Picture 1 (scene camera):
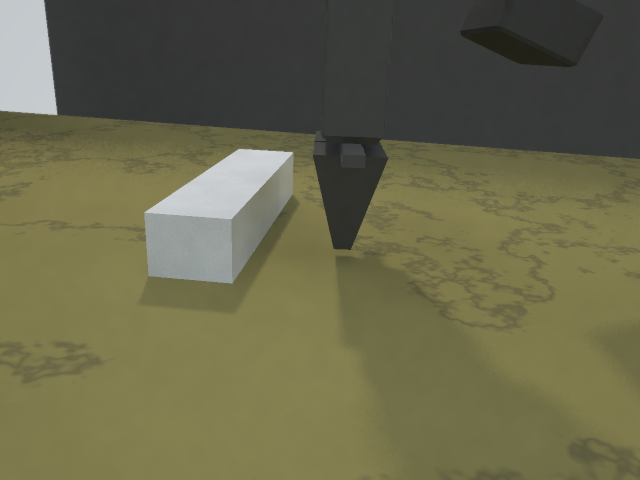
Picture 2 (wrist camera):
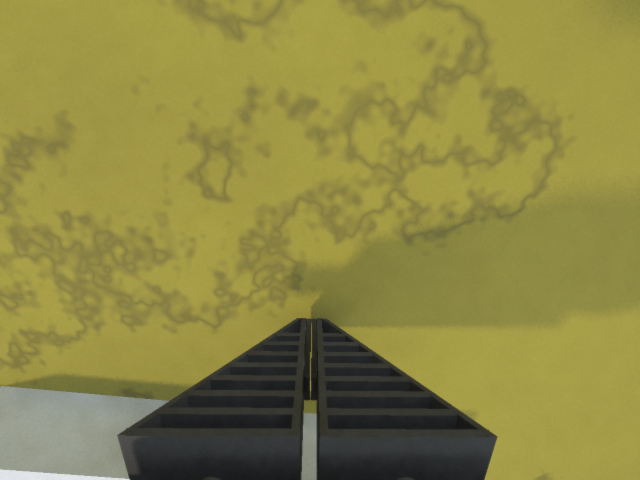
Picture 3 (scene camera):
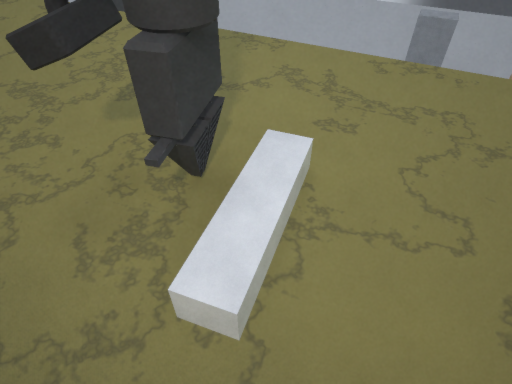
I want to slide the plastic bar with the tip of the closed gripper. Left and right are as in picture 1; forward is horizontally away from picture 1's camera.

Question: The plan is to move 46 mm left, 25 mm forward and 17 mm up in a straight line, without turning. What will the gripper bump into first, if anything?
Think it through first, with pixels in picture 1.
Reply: Path of the gripper's tip: (341, 246) to (259, 199)
Height above the table: 6 mm to 22 mm
After 43 mm, a finger hits the plastic bar at (265, 182).
Answer: The plastic bar
